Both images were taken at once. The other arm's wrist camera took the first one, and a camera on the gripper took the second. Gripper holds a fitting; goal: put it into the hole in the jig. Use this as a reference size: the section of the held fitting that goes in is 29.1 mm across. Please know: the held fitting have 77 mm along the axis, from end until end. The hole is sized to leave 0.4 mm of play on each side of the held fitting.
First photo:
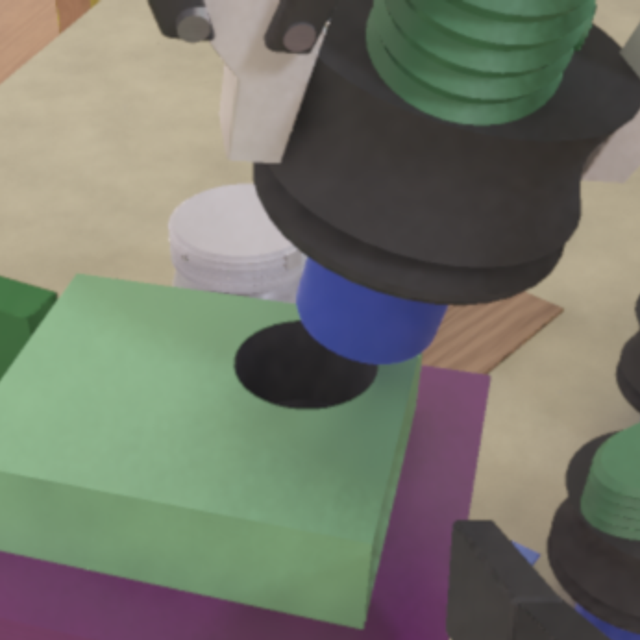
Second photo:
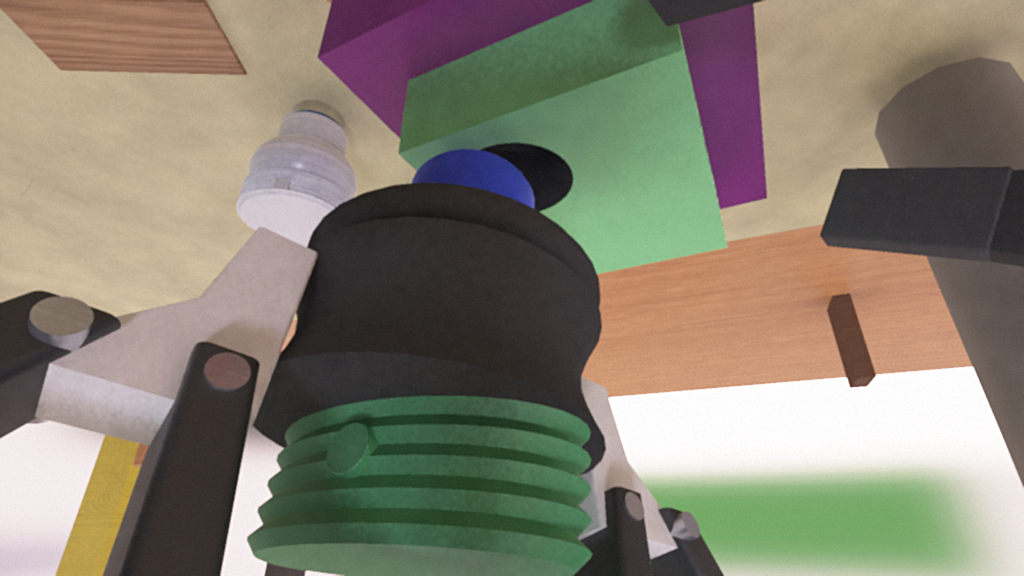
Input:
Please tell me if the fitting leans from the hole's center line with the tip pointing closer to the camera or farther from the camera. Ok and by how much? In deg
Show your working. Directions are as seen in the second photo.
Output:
If it were straight, the fitting would be seen about 55° from end-on
It's seen about 43° from end-on
Its rear end leans 55 - 43 = 12° closer to the camera, so its tip points farther from the camera
Answer: 12 degrees farther
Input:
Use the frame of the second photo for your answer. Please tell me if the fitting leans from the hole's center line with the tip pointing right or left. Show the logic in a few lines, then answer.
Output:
Tip at (473, 197)
50 mm back along its center line: (436, 392)
If it were straight, that would be at (462, 411)
The difference has a component of 23.3 px left
At about 5.47 px/mm, that's 23.3 / 5.47 = 4.3 mm
Its rear end leans asin(4.3 / 50) = 5° that way, so its tip points right
Answer: right
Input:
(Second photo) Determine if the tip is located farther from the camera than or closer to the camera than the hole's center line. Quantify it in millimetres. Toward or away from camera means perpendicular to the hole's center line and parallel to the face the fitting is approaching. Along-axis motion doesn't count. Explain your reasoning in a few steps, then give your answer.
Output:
The second photo: tip at (473, 197), hole at (515, 182)
The first photo: tip at (364, 316), hole at (305, 362)
Let g be the gap along the axis, d the offset away from the second photo's camera, and s the offset to the right in the second photo
s ≈ -10.1 mm
In the second photo it looks 3.5 mm out along the axis: 0.8 g + 0.6 d + 0.03 s = 3.5
In the first photo it looks 11.5 mm across the axis (right is positive): -0.75 d - 0.66 s = 11.5
Solving: g = 9.6 mm, d = -6.4 mm
Answer: 6.4 mm closer
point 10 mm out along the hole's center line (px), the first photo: (306, 323)
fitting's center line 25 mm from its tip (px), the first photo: (402, 214)
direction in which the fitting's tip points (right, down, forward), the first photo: [-0.16, 0.66, 0.74]
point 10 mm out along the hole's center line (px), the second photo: (514, 215)
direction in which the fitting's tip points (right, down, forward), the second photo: [0.08, -0.78, 0.62]
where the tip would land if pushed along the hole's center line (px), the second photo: (475, 164)
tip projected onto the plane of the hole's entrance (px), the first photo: (361, 354)
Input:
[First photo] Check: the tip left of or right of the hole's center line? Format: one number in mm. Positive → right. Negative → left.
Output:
11.4
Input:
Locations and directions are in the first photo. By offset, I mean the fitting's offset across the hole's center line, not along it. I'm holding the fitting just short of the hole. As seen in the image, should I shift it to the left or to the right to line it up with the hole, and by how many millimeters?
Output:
To the left, 11.4 mm
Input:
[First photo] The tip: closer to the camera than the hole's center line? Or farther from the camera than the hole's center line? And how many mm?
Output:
3.7 mm farther
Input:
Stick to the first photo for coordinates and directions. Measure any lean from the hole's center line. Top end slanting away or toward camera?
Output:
toward
